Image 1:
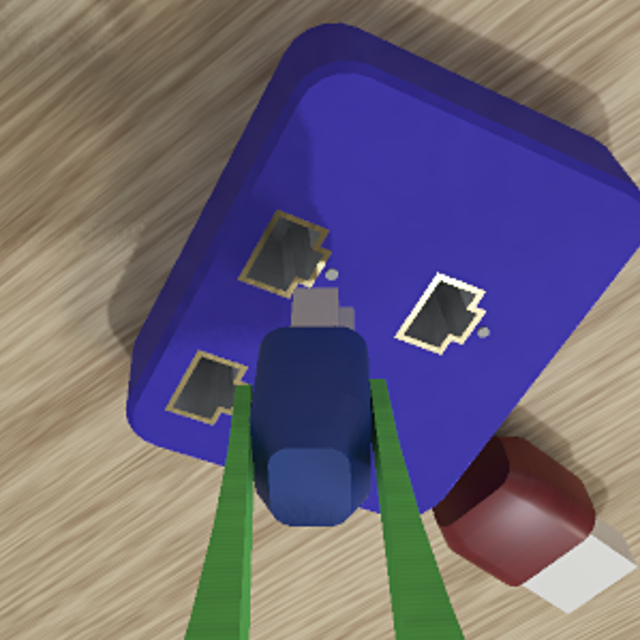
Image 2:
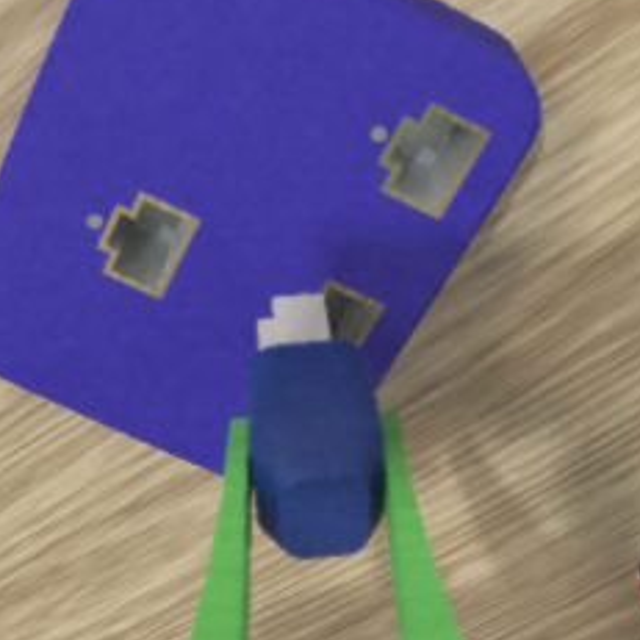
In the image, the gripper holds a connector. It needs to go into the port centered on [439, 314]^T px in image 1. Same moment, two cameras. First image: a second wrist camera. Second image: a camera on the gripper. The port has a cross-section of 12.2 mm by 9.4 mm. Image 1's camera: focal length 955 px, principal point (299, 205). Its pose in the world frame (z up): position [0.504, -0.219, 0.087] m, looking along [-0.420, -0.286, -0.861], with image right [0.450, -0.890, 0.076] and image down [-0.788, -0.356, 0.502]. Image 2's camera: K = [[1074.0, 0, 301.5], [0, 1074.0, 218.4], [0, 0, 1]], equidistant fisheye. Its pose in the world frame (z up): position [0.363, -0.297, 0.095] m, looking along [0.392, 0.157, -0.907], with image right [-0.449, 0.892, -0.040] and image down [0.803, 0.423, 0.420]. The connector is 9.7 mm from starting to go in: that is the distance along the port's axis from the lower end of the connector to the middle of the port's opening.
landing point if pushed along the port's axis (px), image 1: (311, 283)
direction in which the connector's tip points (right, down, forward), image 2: [-0.08, -0.48, 0.87]
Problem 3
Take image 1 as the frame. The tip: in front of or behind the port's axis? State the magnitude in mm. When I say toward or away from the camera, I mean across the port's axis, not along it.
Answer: 12 mm in front
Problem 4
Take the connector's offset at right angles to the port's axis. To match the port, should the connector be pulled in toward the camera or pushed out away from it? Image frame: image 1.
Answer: Pushed out
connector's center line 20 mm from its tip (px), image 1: (313, 403)
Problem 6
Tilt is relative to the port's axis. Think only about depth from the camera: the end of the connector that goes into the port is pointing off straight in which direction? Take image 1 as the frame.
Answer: Away from the camera
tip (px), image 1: (317, 320)
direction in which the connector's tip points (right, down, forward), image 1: [0.04, -0.44, 0.89]
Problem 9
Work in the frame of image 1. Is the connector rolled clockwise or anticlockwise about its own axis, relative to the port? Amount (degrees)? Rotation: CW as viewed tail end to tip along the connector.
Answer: 29 degrees anticlockwise
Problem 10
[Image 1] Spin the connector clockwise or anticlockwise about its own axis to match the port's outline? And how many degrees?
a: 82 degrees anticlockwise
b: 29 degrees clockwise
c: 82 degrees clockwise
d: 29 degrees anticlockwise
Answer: b
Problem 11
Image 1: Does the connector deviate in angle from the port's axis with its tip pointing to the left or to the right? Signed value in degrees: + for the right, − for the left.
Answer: 6
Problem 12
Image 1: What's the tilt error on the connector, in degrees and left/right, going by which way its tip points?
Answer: 6° right
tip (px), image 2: (299, 331)
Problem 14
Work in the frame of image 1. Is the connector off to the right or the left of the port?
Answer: It's off to the left.
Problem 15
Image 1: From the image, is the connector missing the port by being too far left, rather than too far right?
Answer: Yes
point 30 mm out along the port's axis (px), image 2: (108, 361)
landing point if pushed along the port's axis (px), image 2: (302, 295)
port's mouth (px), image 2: (150, 246)
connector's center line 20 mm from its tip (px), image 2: (312, 426)
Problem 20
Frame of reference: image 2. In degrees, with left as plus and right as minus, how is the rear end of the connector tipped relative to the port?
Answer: -7°
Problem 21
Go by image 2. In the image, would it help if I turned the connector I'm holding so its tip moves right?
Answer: Yes
